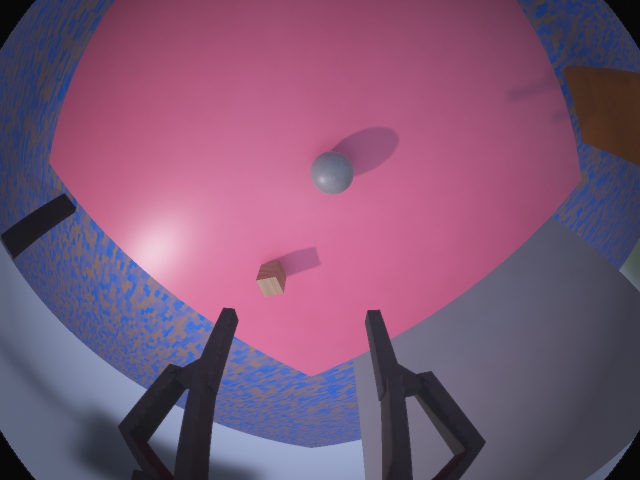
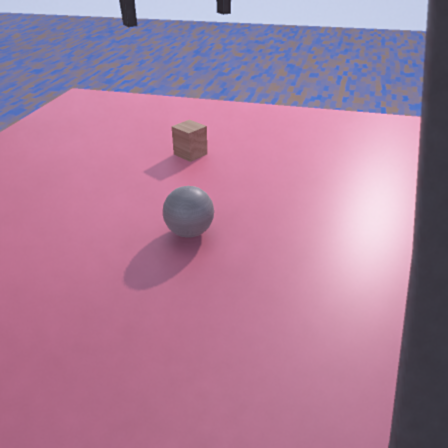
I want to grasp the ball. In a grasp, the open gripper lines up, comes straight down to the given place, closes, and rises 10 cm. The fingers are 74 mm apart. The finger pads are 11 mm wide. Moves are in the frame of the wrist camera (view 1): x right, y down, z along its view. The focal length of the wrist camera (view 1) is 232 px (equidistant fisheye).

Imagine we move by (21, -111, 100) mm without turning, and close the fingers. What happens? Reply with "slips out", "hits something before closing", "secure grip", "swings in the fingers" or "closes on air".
secure grip
